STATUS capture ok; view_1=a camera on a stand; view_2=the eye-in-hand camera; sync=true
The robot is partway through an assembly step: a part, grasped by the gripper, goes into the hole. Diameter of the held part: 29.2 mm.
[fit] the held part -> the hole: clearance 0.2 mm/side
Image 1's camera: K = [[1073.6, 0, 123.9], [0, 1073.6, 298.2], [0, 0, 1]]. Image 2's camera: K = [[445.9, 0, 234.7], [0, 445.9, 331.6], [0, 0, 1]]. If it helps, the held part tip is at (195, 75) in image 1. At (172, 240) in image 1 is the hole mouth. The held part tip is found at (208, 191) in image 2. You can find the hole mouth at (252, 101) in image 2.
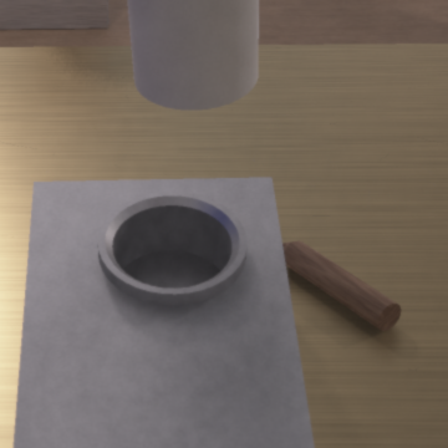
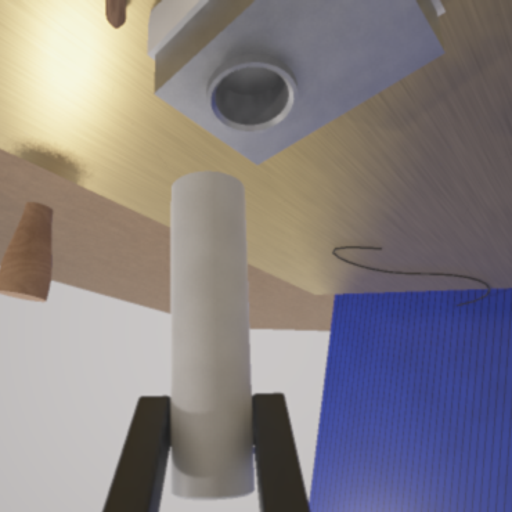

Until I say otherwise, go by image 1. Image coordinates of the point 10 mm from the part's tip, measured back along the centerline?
(194, 37)
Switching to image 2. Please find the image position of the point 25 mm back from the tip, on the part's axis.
(209, 250)
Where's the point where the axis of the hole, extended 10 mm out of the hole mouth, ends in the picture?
(253, 122)
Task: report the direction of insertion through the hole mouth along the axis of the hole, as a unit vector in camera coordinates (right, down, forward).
[-0.03, -0.96, 0.28]
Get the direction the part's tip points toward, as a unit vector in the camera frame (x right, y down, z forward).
[-0.03, -0.98, 0.20]
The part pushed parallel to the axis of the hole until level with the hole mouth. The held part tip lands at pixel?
(207, 119)
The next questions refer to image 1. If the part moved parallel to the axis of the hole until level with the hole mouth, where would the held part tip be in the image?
(192, 187)
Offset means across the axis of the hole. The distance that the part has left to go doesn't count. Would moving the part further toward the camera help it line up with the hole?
Yes
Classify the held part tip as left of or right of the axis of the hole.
right
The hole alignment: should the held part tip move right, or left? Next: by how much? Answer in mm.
4.6 mm left
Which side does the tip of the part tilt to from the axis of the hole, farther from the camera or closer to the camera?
closer
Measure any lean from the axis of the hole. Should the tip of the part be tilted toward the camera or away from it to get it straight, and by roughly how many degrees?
Away from the camera, 3°
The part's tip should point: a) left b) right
a
